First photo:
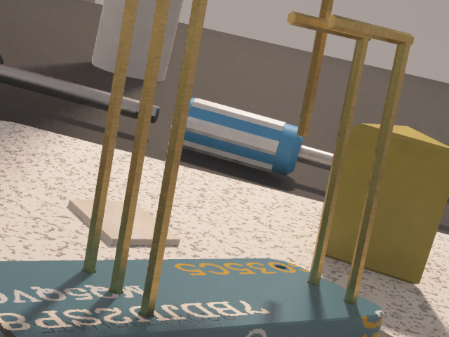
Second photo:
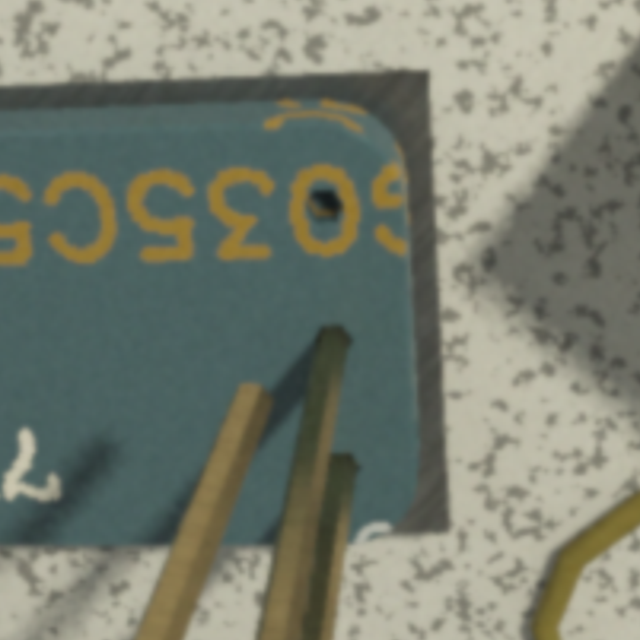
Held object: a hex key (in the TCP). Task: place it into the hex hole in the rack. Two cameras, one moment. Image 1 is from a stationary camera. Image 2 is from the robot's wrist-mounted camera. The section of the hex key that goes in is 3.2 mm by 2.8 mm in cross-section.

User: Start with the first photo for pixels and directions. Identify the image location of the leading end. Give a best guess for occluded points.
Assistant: [302, 136]

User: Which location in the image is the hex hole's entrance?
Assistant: [280, 266]

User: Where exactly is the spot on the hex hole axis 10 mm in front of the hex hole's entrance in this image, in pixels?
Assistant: [287, 232]

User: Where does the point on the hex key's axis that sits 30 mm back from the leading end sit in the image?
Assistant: [322, 26]

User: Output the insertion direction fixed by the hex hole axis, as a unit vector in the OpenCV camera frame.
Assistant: [-0.18, 0.98, 0.13]

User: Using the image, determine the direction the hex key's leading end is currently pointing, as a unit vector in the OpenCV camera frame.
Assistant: [-0.15, 0.95, 0.28]

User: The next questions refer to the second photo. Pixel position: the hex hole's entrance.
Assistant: [323, 207]

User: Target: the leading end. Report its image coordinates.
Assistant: [253, 398]

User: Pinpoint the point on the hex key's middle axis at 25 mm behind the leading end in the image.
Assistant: [167, 616]

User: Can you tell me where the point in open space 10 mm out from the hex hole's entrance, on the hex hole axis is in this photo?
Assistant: [314, 247]

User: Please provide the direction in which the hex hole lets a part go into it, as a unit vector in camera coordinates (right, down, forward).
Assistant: [0.13, -0.36, 0.92]

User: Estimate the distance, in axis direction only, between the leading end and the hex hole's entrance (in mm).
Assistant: 37.8 mm

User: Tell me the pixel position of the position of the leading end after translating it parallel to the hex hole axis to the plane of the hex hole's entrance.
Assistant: [301, 214]

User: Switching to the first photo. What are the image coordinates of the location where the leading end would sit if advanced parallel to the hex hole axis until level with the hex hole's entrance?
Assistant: [276, 267]

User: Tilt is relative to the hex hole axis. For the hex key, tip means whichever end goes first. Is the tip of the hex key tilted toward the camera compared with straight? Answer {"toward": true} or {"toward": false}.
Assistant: {"toward": false}

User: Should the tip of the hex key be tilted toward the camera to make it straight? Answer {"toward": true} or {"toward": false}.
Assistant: {"toward": true}

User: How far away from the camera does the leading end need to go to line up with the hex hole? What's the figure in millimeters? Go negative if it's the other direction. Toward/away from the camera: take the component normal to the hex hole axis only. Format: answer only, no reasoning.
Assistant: 2.0

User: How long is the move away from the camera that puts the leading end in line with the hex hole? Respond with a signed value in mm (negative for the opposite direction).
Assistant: 2.0
